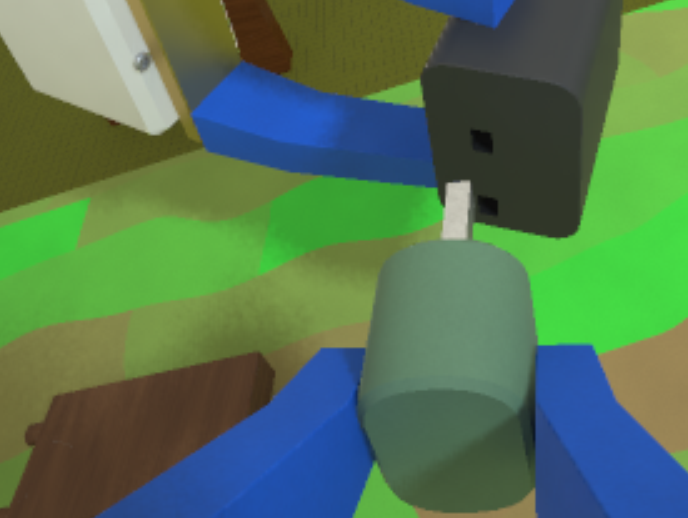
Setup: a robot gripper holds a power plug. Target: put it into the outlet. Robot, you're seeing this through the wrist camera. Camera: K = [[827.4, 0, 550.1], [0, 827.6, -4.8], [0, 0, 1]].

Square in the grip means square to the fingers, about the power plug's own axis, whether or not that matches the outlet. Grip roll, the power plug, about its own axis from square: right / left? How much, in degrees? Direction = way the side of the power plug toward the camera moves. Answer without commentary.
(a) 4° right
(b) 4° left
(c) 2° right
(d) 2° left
b

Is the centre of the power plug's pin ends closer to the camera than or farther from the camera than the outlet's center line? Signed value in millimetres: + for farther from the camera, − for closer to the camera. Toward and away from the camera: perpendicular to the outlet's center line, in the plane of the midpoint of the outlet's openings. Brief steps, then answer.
Leading end at [469, 230], outlet at [485, 175]
Gap along the axis ≈ 20.8 mm
Pushed straight in, it lands at [500, 142]
Its miss has a component of 35.7 px closer to the camera
Scale that way ≈ 2.89 px/mm
Offset = 35.7 / 2.89 = 12.4 mm
Final answer: -12.4

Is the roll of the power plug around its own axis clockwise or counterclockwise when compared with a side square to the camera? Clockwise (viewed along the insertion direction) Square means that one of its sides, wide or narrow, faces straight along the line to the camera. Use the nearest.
counterclockwise

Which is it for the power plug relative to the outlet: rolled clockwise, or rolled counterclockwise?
counterclockwise

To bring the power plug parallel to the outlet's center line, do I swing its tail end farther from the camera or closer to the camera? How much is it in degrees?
6° farther

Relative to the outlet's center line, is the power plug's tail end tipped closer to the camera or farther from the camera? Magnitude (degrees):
6° closer

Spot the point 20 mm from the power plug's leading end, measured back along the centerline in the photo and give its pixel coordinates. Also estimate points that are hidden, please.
[461, 332]

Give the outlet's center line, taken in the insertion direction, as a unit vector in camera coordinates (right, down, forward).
[0.23, -0.64, 0.74]

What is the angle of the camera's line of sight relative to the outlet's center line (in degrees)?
56
